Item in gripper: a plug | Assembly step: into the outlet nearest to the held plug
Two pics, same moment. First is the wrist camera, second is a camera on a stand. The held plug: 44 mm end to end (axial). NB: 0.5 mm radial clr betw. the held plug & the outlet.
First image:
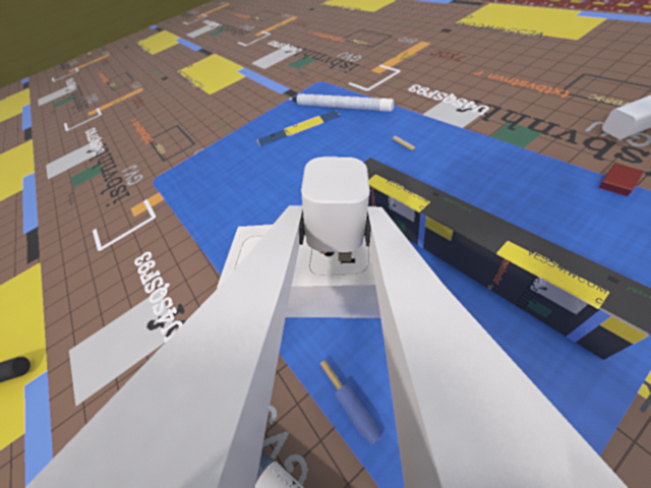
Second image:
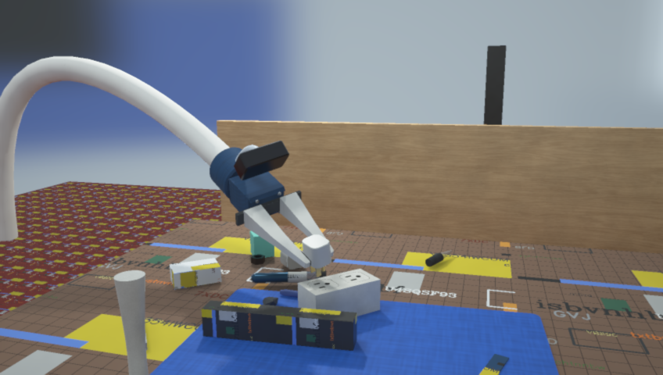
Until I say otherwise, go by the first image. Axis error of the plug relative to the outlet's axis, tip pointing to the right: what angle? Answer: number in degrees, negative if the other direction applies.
-12
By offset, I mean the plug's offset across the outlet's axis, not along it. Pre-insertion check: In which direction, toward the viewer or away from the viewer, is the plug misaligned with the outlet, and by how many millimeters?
Toward the viewer, 8.4 mm
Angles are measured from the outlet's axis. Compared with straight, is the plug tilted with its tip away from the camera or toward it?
It's tilted with its tip toward the camera.
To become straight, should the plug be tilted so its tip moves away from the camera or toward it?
It should be tilted so its tip moves away from the camera.
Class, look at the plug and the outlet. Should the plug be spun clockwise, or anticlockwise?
clockwise
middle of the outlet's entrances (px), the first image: (339, 251)
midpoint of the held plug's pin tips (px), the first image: (334, 251)
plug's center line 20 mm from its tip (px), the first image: (334, 221)
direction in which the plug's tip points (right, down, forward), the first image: [0.00, 0.69, 0.73]
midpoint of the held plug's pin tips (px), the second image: (319, 272)
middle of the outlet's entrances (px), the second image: (323, 284)
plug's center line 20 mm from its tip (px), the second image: (317, 258)
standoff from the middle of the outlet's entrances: 12.8 mm
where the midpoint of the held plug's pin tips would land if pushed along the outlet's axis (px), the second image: (319, 282)
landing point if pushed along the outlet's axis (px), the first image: (338, 264)
